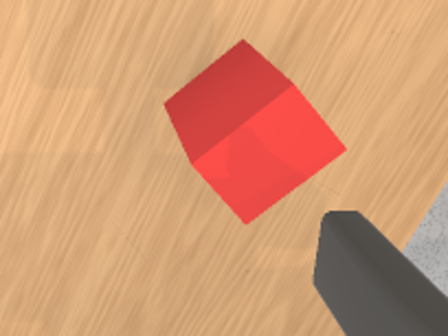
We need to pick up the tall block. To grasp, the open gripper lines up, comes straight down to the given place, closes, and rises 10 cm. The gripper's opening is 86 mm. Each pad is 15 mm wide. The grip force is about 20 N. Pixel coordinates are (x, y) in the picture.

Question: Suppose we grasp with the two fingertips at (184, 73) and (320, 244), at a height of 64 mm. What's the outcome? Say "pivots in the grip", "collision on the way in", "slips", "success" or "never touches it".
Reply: success
